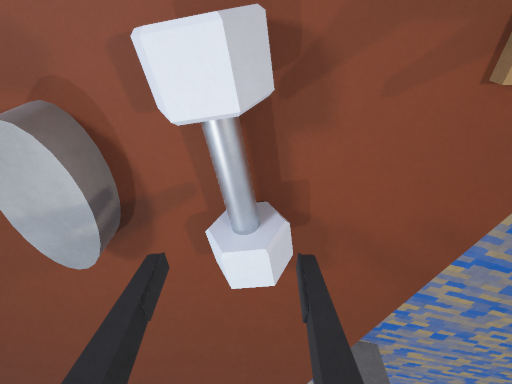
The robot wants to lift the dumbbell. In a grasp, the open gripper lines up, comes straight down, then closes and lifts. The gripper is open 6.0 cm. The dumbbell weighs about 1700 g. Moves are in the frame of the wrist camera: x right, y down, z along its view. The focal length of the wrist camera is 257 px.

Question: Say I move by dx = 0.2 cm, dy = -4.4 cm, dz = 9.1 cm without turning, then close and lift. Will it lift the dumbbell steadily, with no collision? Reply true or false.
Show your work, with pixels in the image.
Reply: Open fingertips: (208, 176) and (281, 176)
Their height above the table: 1.0 cm
Way in: clear.
The fingers overlap it by 3.3 cm from their tips.
Width at the pads: 2.5 cm
Once gripped, the pads press on it about 10° from head-on.
Weight: about 1700 g
Center of mass: (233, 173), 1.6 cm horizontally from the middle of where it's gripped
That's more twist than the pads can resist.
Answer: false

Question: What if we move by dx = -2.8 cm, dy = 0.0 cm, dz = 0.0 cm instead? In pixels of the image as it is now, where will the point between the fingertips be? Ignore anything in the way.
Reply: (170, 260)

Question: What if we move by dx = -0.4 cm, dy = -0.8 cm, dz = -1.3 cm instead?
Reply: (219, 248)

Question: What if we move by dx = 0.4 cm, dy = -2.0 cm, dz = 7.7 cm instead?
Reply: (245, 207)

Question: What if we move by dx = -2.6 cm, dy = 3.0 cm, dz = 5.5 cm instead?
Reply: (200, 283)

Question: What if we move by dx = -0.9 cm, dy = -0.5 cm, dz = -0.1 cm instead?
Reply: (212, 250)

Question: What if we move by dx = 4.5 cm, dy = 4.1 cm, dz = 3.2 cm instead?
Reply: (312, 315)

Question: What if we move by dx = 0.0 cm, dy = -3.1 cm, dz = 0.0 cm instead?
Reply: (231, 193)

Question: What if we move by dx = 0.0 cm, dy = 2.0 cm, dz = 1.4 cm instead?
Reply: (234, 290)
